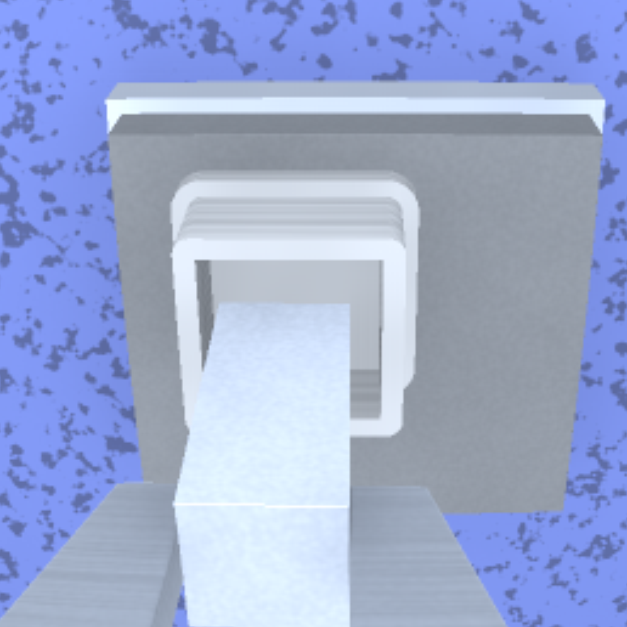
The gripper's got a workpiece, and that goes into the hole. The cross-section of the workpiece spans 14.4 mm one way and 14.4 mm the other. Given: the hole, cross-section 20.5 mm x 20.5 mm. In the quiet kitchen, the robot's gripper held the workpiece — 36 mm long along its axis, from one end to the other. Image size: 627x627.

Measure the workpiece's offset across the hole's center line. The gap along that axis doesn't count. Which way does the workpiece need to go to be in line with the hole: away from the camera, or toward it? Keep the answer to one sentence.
It needs to go toward the camera.
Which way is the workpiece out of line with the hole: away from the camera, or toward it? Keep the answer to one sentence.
It is out of line away from the camera.
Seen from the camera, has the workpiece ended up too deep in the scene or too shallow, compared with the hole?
Too deep
